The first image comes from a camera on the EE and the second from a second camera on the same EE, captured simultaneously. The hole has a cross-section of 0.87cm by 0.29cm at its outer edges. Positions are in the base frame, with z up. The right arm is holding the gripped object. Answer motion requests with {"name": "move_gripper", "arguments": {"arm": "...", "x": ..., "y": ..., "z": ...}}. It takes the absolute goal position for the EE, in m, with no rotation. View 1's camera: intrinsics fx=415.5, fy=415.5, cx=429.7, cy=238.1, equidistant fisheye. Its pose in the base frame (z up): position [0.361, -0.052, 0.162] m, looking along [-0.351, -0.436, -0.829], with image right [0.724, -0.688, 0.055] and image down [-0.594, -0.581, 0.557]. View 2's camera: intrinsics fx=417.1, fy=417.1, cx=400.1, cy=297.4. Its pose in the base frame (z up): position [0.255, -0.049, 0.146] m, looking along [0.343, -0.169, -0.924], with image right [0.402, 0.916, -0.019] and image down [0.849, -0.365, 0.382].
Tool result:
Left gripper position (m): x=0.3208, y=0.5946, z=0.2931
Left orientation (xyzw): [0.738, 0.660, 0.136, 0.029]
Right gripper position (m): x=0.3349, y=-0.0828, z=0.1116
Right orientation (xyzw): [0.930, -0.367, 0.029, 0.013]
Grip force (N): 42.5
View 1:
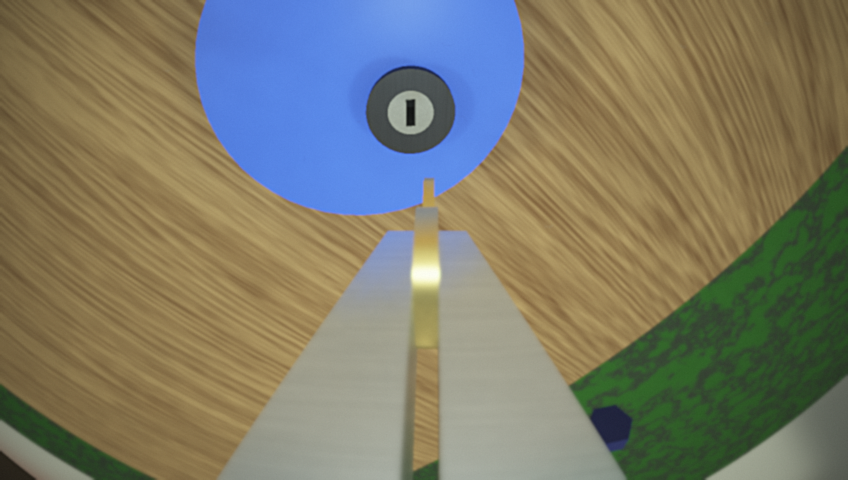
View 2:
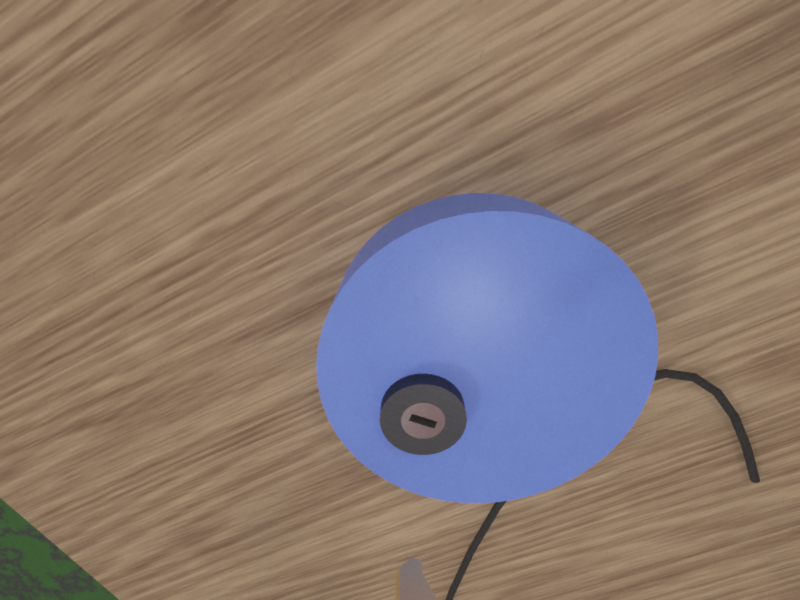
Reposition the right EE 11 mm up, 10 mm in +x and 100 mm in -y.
{"name": "move_gripper", "arguments": {"arm": "right", "x": 0.3449, "y": -0.1828, "z": 0.1226}}

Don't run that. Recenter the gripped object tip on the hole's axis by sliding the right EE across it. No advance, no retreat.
{"name": "move_gripper", "arguments": {"arm": "right", "x": 0.3340, "y": -0.0789, "z": 0.1116}}
